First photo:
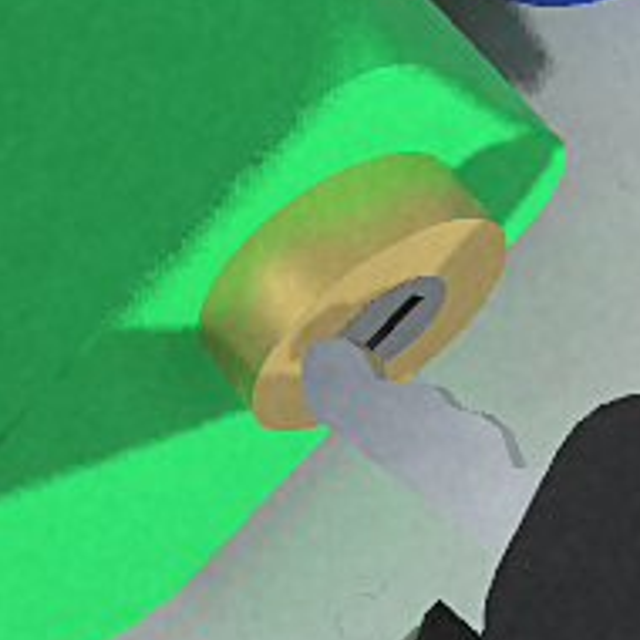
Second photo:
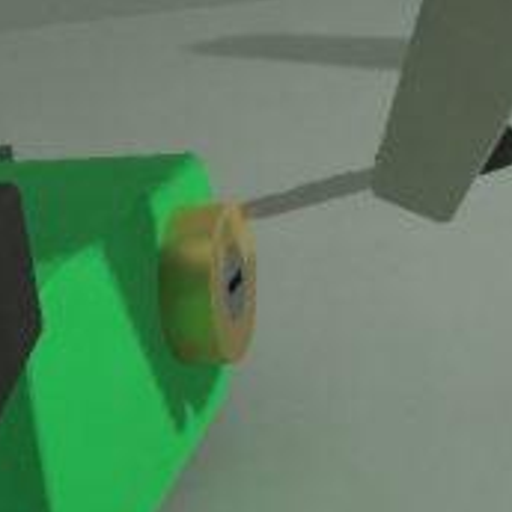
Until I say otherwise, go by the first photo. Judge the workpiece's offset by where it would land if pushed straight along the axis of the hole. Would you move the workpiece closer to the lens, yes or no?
No
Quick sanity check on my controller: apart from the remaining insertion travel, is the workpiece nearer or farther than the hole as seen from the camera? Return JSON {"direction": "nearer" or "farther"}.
{"direction": "nearer"}
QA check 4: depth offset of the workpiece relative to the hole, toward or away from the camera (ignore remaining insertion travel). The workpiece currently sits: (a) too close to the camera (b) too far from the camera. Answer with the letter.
a
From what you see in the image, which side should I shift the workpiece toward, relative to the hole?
The right
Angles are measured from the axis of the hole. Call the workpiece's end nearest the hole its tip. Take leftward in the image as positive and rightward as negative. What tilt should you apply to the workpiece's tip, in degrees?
-14°
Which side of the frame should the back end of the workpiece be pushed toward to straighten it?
Left
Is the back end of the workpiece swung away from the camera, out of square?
No
